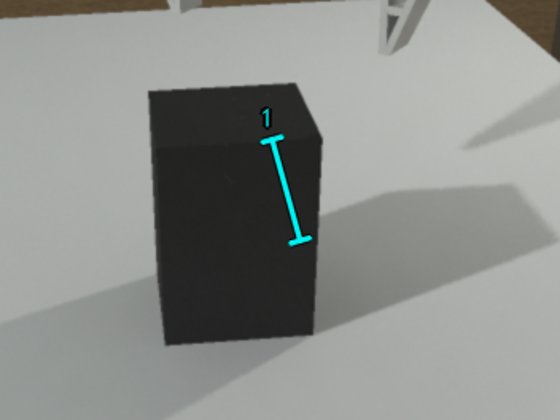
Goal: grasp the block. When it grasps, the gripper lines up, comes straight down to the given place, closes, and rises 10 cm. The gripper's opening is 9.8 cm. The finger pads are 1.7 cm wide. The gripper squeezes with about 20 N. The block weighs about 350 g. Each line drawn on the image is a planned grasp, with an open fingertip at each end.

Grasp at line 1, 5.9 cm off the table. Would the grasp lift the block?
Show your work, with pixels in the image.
Open fingertips: [272, 139] and [300, 240]
Way in: clear.
The fingers overlap it by 3.6 cm from their tips.
Width at the pads: 6.1 cm
Once gripped, the pads press on it head-on.
Weight: about 350 g
Center of mass: [230, 213], 2.7 cm horizontally from the middle of where it's gripped
The pads can hold that.
Answer: Yes.
